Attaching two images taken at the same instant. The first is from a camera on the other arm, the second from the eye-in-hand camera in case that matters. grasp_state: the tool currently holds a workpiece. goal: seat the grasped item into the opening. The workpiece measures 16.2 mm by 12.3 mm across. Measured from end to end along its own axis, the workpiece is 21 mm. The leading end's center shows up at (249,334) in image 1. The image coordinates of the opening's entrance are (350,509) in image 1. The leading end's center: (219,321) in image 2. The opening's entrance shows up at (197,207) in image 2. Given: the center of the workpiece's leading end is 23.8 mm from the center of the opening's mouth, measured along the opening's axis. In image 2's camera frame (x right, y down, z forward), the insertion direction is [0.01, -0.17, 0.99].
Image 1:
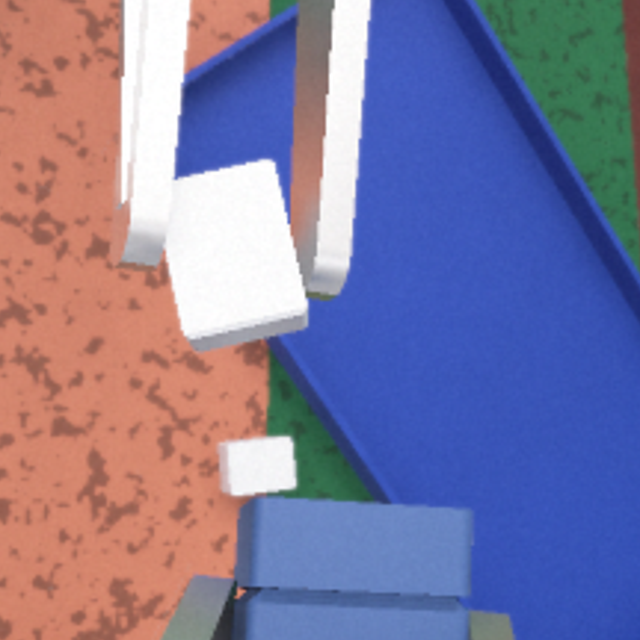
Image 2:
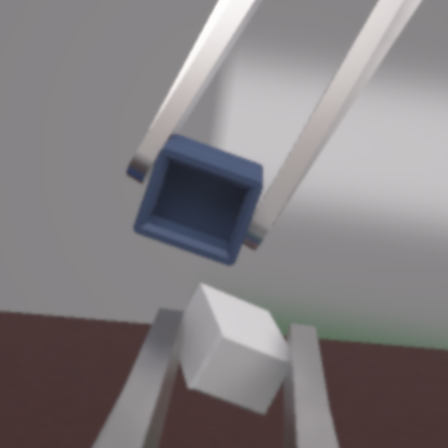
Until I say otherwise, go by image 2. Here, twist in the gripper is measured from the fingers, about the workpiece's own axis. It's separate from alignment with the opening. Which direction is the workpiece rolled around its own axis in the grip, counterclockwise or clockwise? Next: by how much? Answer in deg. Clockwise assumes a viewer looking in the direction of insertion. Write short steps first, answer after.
Across its leading end, its midline runs from (207,343) to (232,299)
Square in the fingers, that would run from (217,345) to (222,297)
So it's rolled about 23° clockwise
Answer: 23° clockwise
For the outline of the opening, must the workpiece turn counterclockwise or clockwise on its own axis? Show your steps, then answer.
Across its leading end, its midline runs from (207,343) to (232,299)
Matched to the opening, that would run from (211,344) to (228,297)
So it's rolled about 9° clockwise
Answer: counterclockwise
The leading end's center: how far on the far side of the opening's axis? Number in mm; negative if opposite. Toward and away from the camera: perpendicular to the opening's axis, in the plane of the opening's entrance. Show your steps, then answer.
Image 2: leading end at (219,321), opening at (197,207)
Image 1: leading end at (249,334), opening at (350,509)
Let g be the gap along the axis, d the offset away from image 2's camera, and s the offset to the right in image 2
s ≈ 10.6 mm
In image 2 it looks 20.2 mm out along the axis: 0.25 g + 0.96 d - 0.11 s = 20.2
In image 1 it looks 22.7 mm out along the axis: 1.0 g - 0.08 d + 0.02 s = 22.7
Solving: g = 23.8 mm, d = 16.1 mm
Answer: 16.1
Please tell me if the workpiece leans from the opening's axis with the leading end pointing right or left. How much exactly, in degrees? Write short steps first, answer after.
Leading end at (219,321)
20 mm back along its center line: (242,372)
If it were straight, that would be at (213,363)
The difference has a component of 30.6 px right
At about 5.51 px/mm, that's 30.6 / 5.51 = 5.6 mm
Its back end leans asin(5.6 / 20) = 16° that way, so its leading end points left
Answer: 16° left
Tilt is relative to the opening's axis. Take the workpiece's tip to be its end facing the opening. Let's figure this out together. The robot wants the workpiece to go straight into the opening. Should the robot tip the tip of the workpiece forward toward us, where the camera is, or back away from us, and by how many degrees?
Back away from us, 2 degrees.
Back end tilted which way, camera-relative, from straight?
Away from the camera.
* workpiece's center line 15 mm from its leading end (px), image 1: (225,227)
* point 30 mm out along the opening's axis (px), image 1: (362,270)
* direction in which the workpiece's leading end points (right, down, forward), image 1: [0.23, 0.96, -0.14]
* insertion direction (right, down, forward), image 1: [-0.04, 0.98, -0.20]
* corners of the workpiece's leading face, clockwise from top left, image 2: (201,285), (262,311), (237,355), (176,331)
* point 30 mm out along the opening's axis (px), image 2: (184,245)
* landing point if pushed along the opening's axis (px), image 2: (226,282)
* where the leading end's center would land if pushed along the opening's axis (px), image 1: (238,512)
